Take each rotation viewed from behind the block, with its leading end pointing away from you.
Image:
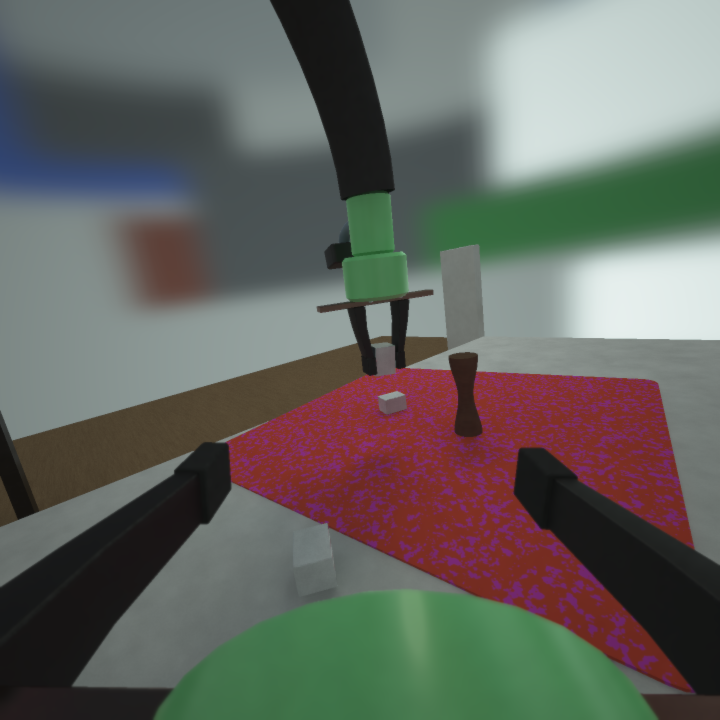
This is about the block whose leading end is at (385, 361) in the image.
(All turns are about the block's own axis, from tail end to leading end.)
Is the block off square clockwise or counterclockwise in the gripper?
counterclockwise
